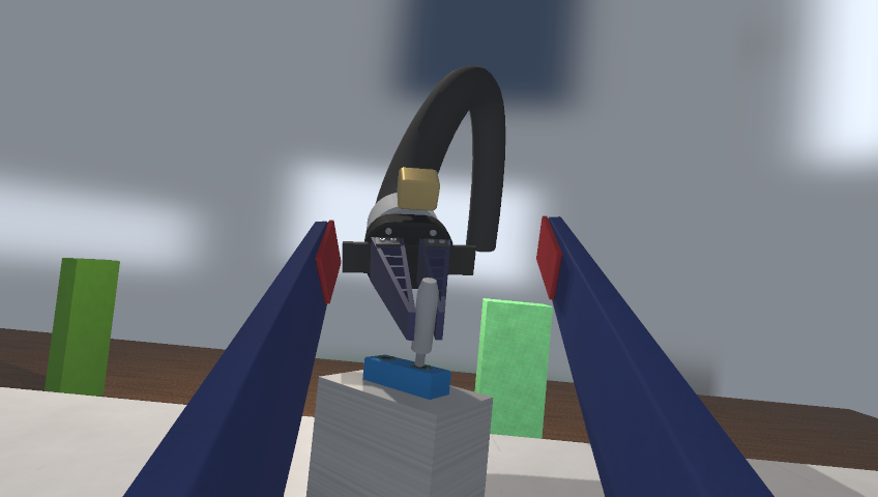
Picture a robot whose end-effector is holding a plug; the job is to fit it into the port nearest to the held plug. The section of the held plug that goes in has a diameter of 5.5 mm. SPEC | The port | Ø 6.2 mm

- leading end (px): [419, 365]
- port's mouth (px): [421, 367]
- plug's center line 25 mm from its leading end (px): [424, 326]
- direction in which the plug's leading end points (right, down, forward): [-0.11, 0.94, 0.32]
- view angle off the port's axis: 78°
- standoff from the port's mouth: 0.8 mm
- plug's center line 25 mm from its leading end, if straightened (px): [423, 321]
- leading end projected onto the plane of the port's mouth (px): [419, 366]
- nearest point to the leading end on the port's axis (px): [421, 365]
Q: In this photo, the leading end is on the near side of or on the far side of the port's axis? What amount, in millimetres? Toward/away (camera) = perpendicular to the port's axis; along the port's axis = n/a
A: Hard to tell from this view: probably between 4.0 mm to the near side and 9.0 mm to the far side. A closer look or another angle would help.
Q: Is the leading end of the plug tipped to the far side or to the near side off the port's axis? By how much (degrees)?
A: 21° to the far side
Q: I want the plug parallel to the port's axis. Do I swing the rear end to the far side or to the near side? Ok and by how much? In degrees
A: 21° to the far side
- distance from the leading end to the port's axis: 1.3 mm
